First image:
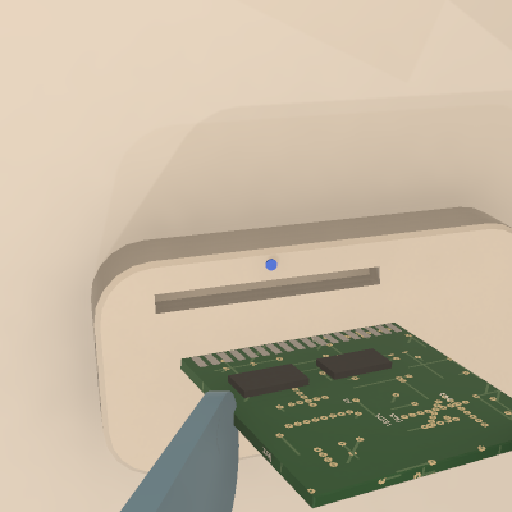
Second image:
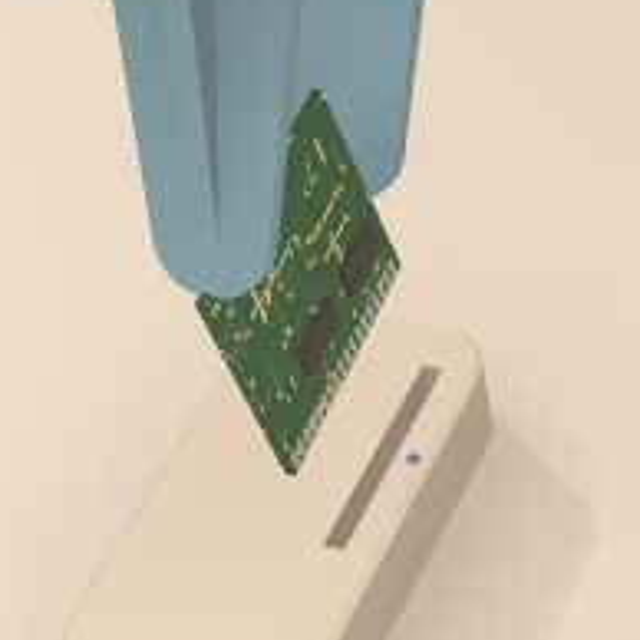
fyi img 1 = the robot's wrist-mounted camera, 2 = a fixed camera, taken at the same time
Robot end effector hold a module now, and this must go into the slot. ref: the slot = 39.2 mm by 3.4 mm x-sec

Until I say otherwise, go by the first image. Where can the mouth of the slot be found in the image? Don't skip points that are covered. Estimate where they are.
(272, 289)

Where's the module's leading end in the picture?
(294, 343)

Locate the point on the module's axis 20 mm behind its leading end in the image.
(360, 395)

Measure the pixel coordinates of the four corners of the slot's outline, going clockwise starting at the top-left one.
(154, 294), (379, 266), (379, 284), (155, 313)

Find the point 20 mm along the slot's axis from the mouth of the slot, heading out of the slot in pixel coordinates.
(300, 329)

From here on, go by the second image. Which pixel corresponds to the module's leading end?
(345, 368)

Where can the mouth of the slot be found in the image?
(384, 454)

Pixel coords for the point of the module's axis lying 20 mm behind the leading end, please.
(304, 286)

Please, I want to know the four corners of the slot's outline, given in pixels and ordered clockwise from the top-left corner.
(423, 365), (443, 368), (344, 549), (322, 546)

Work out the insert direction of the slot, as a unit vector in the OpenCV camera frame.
[0.05, 0.77, 0.64]

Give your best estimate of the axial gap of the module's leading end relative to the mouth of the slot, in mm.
16.1

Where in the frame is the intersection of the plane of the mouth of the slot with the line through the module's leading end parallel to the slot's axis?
(360, 450)

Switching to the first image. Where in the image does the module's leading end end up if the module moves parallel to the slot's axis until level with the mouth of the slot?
(272, 310)

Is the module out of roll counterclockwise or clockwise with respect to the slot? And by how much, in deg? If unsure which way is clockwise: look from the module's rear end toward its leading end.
5° clockwise

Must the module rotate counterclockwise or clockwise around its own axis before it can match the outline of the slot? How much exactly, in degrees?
5° counterclockwise

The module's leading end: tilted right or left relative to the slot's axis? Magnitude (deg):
14° left

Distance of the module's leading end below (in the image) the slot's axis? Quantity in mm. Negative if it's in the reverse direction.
+3.8

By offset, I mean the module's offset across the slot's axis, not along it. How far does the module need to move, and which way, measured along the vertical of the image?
3.8 mm toward the top

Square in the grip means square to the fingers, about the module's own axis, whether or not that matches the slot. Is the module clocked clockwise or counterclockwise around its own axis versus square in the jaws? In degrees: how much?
6° clockwise

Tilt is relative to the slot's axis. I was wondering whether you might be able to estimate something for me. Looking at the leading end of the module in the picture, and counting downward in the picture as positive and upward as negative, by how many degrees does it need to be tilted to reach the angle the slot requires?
+3°

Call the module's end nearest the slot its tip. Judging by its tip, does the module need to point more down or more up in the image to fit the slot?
down
